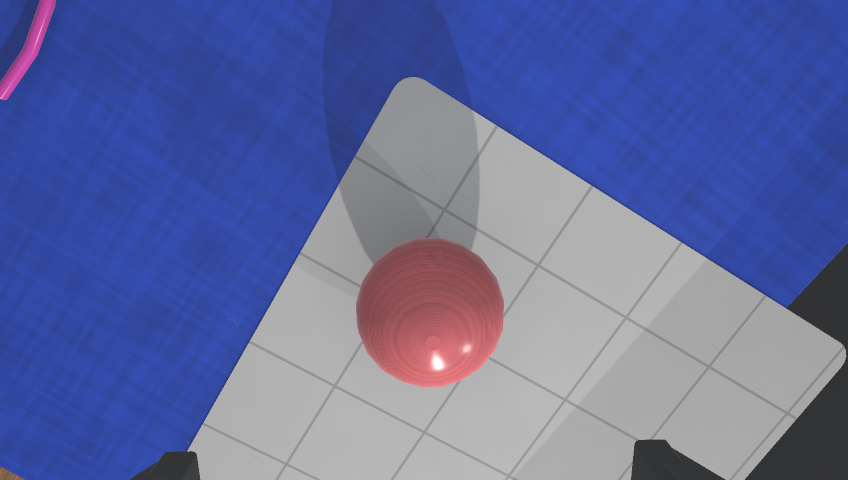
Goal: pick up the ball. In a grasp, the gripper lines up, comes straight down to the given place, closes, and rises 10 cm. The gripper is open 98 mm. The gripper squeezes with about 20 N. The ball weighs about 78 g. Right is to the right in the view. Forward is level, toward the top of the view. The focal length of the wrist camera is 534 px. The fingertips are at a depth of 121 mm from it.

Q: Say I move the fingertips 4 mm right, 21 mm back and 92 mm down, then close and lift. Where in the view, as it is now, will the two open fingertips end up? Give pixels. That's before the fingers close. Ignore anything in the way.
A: (302, 366) and (544, 360)

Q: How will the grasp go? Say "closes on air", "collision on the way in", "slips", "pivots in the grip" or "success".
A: slips

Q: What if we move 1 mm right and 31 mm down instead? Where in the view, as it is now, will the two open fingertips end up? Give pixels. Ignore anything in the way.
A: (245, 402) and (591, 394)
